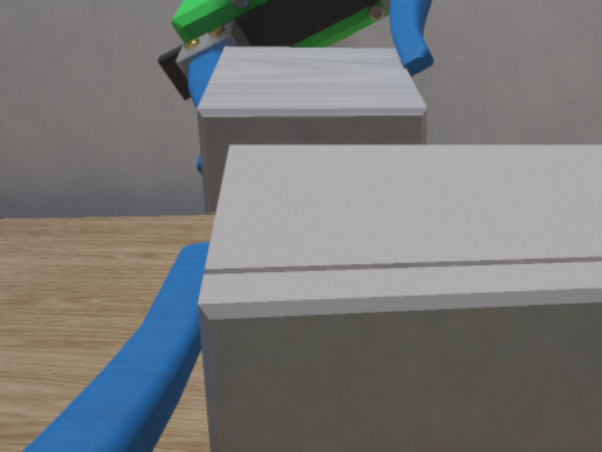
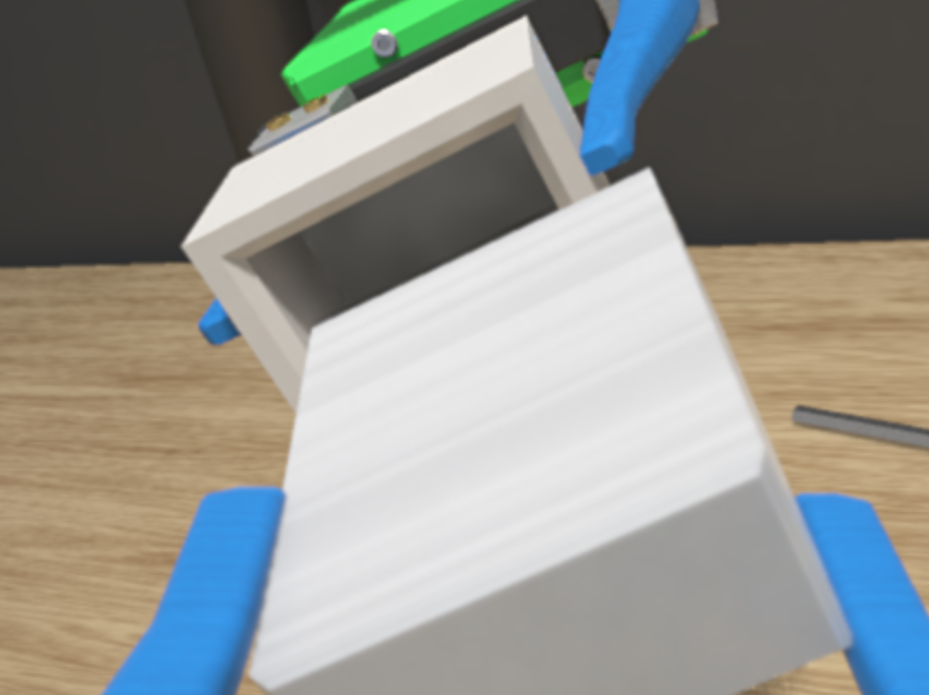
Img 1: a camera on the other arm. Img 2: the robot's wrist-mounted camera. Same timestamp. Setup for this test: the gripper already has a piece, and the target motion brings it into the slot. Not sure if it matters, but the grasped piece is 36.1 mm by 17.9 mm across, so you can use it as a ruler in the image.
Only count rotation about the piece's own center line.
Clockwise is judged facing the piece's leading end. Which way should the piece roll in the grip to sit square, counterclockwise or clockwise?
Counterclockwise
